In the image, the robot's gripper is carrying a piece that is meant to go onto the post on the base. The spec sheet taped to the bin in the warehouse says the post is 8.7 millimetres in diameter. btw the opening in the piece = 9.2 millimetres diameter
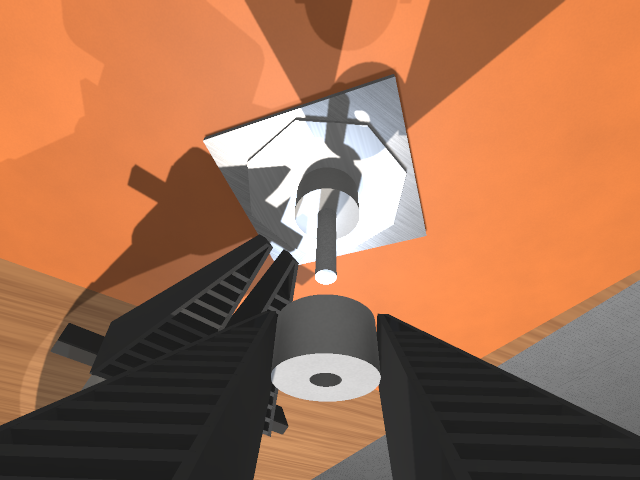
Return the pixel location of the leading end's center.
(326, 322)

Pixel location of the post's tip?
(325, 277)

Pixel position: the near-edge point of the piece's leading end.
(326, 293)

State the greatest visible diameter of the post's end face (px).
22

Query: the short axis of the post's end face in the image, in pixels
15

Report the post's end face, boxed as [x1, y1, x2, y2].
[314, 269, 336, 284]

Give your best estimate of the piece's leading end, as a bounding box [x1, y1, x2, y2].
[277, 293, 374, 347]

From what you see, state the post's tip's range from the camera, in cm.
14.6 cm

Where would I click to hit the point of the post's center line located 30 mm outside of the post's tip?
(324, 343)

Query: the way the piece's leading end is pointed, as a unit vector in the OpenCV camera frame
[0.02, -0.71, 0.71]

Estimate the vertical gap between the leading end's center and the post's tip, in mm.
28.6

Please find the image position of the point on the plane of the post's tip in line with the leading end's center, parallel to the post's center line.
(327, 260)

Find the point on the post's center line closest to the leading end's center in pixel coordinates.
(324, 339)

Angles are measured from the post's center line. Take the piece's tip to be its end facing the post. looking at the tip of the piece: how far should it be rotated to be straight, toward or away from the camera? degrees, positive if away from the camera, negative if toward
+4°

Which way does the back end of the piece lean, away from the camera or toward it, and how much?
Away from the camera, 4 degrees.

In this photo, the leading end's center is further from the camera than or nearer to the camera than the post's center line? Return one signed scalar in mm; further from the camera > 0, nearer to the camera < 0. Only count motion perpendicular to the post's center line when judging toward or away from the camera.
-9.5

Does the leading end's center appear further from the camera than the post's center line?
No
